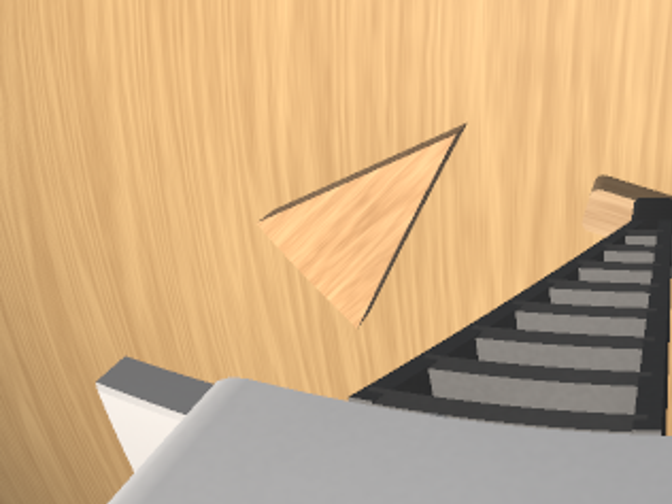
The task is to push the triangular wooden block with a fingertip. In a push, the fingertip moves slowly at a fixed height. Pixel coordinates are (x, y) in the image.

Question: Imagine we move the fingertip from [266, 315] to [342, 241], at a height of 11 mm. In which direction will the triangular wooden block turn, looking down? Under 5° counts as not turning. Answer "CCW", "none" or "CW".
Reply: none
